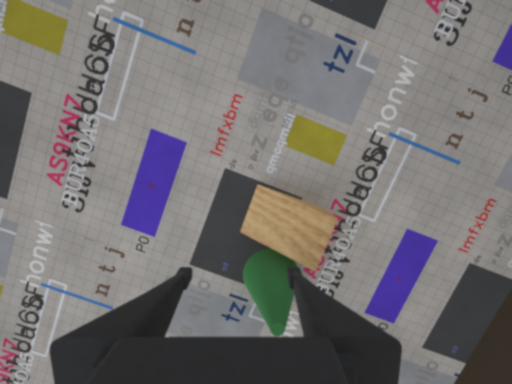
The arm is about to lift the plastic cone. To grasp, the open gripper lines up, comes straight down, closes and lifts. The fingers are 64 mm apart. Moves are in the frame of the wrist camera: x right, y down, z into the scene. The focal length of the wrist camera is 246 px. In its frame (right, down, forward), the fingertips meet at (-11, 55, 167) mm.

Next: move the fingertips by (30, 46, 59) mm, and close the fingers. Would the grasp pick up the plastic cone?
Yes

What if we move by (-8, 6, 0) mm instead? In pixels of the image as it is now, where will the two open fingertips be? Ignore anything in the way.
(181, 281) and (275, 281)

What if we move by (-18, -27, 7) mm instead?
(169, 231) and (260, 231)
